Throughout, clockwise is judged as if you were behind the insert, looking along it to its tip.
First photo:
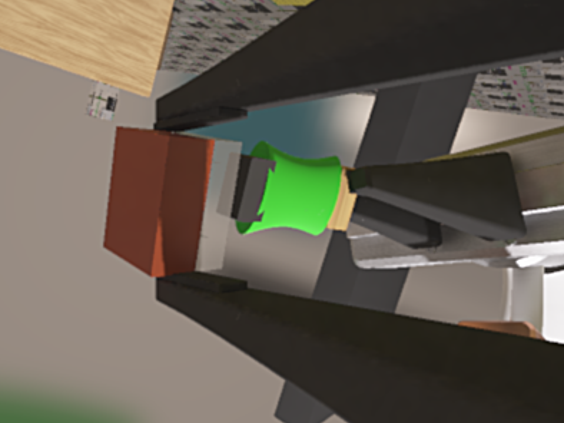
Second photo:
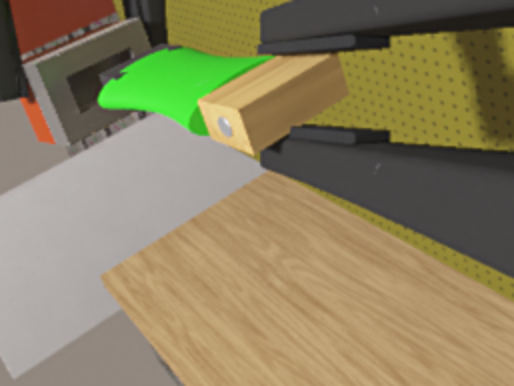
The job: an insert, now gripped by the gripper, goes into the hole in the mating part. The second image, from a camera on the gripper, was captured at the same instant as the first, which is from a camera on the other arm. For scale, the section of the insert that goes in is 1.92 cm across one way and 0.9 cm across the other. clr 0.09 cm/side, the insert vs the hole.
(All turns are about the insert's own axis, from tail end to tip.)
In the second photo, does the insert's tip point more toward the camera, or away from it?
away
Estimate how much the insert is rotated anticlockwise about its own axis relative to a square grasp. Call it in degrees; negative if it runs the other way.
26
